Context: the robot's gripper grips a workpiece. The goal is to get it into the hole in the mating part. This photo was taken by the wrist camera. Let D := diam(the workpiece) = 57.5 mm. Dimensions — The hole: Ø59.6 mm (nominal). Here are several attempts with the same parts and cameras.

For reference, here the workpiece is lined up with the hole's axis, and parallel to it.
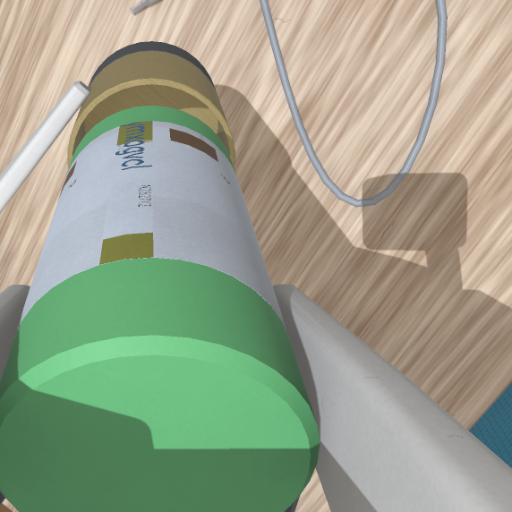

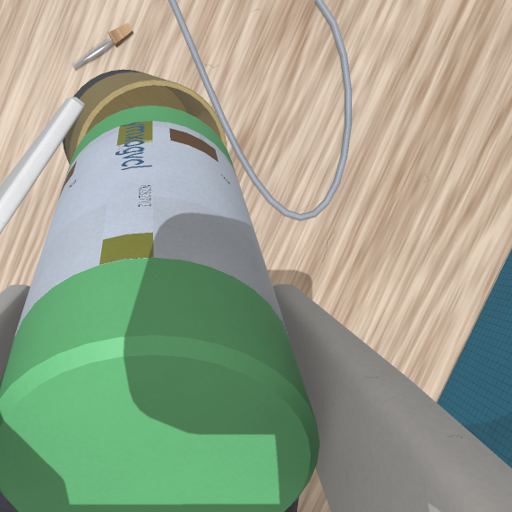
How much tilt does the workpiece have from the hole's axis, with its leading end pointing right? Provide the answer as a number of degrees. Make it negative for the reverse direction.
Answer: 13

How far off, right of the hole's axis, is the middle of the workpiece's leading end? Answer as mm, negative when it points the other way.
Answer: -8.6

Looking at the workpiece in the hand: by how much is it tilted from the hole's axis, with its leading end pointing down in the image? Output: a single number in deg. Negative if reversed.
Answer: -10

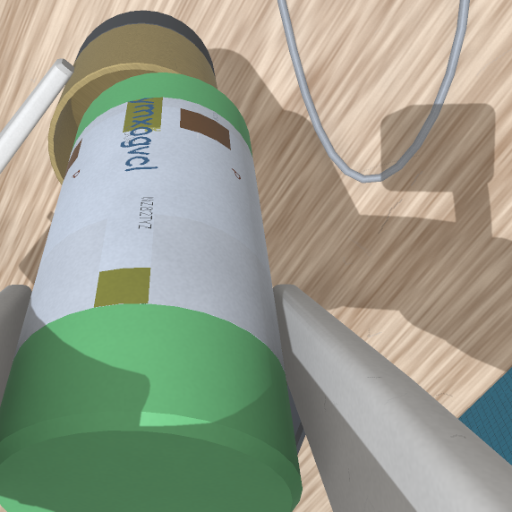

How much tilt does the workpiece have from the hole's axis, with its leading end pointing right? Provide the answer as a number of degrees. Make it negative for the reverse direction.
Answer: 1

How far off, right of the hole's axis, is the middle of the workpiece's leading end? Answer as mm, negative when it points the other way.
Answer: 8.7

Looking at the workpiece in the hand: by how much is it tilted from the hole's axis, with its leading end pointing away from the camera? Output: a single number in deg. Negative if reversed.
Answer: -6

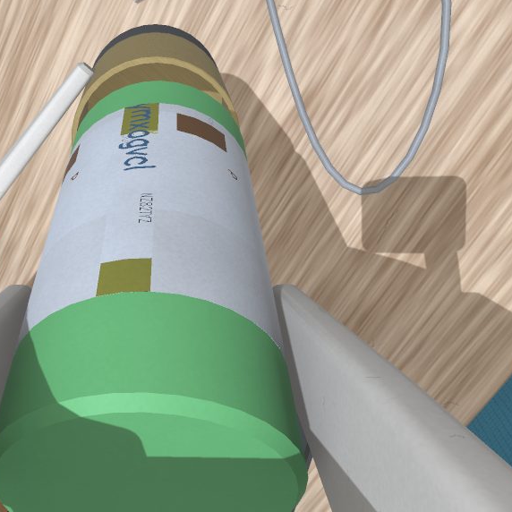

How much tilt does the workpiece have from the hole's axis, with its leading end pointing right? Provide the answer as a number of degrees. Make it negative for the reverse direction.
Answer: 2

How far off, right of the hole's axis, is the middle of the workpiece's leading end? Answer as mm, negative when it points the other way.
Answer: 0.9

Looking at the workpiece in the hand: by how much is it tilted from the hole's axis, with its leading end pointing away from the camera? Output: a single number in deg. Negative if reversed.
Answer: -9

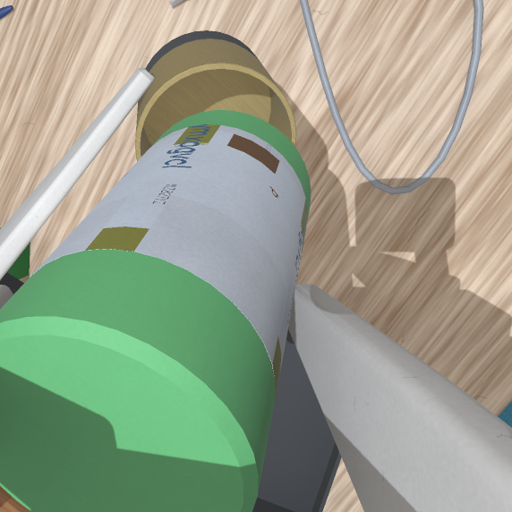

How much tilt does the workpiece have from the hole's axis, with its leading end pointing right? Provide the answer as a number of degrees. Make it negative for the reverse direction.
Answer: 17

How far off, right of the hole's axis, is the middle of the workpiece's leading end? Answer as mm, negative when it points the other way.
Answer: -1.0

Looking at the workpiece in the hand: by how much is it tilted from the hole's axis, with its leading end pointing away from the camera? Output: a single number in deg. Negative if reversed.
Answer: 6

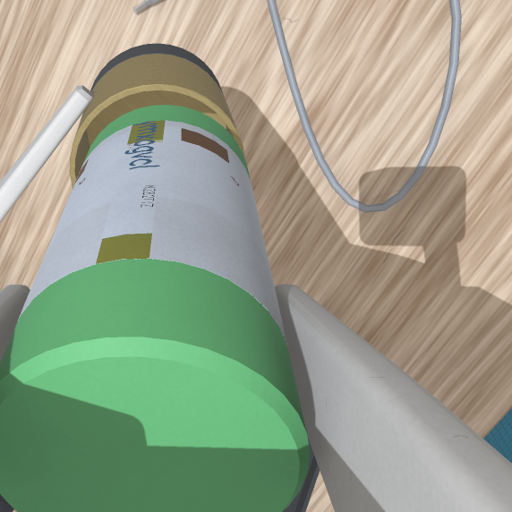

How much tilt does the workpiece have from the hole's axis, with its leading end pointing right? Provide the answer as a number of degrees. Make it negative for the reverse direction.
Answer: 3

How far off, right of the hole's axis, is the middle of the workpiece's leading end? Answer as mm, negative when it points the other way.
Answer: 2.5

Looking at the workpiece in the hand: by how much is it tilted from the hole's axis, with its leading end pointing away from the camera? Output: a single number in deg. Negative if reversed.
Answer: 0

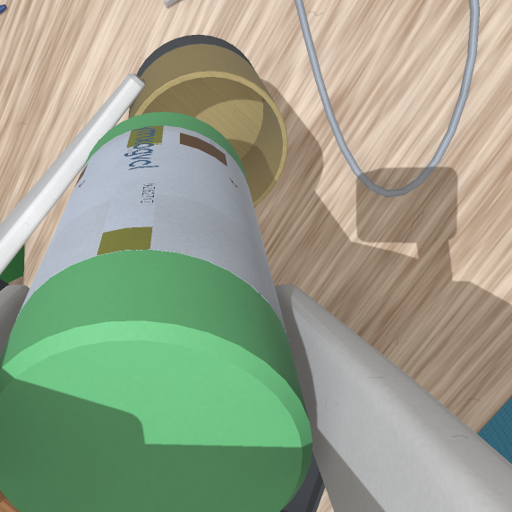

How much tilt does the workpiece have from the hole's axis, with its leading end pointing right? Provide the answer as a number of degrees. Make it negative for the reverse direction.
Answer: 3

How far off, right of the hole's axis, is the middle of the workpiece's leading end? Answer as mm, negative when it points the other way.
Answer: -17.4

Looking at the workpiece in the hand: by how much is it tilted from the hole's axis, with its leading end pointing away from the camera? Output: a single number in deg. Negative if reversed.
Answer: 3

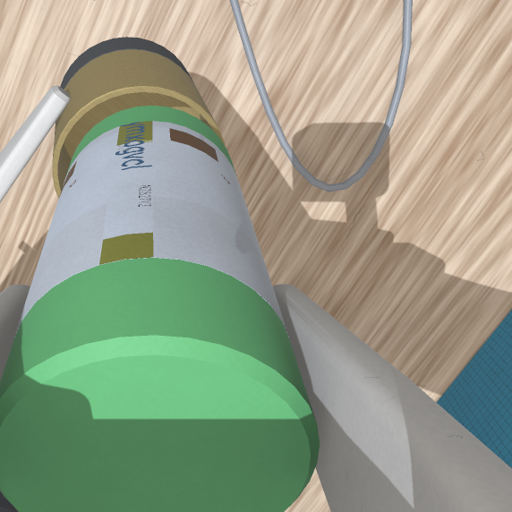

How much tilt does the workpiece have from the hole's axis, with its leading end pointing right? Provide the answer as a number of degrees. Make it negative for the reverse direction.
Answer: 6

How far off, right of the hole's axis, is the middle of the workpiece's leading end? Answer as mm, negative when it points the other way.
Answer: 2.6

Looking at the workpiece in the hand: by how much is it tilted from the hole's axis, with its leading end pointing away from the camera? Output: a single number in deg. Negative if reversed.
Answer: 4
